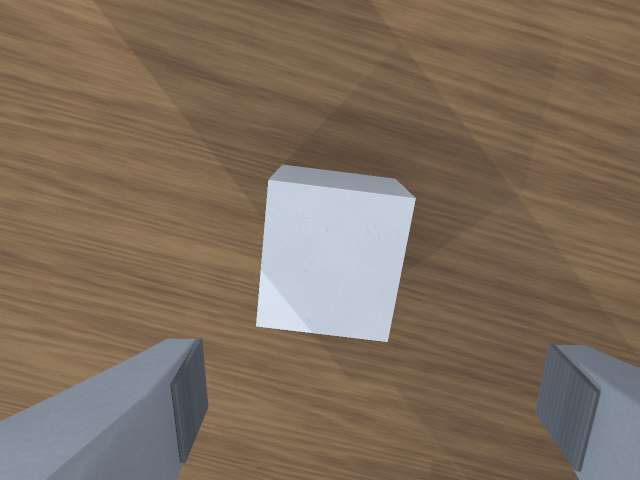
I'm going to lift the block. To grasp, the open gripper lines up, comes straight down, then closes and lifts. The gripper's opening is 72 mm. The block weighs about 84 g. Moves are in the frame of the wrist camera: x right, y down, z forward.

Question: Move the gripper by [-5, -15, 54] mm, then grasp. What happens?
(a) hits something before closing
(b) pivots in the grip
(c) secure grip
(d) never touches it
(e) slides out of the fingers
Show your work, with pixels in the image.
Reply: Open fingertips: [235, 278] and [442, 281]
Their height above the table: 34 mm
Way in: clear.
The fingers overlap it by 6 mm from their tips.
Width at the pads: 46 mm
Once gripped, the pads press on it head-on.
Weight: about 84 g
Center of mass: [331, 246], 8 mm horizontally from the middle of where it's gripped
The pads can hold that.
Answer: c
